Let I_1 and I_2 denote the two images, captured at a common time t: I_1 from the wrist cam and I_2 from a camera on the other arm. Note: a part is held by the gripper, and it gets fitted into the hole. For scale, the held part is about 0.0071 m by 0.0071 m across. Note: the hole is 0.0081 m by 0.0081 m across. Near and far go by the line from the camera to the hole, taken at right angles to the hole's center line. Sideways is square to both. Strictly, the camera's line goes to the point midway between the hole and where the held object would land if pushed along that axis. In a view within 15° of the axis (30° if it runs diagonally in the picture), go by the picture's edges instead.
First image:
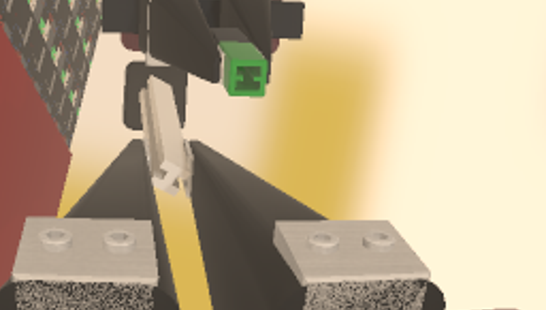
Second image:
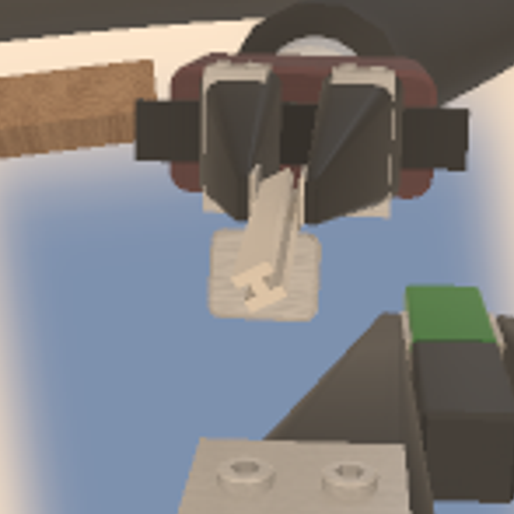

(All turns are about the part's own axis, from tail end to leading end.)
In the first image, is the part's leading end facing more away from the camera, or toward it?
Away

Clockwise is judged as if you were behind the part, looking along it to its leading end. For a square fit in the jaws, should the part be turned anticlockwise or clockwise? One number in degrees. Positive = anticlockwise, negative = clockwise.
+28

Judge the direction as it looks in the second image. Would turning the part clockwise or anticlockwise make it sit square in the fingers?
Clockwise

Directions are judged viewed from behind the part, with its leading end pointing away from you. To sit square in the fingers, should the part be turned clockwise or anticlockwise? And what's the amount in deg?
28° anticlockwise

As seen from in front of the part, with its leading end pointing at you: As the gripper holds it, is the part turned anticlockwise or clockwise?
Anticlockwise

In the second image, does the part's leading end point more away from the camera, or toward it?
Toward
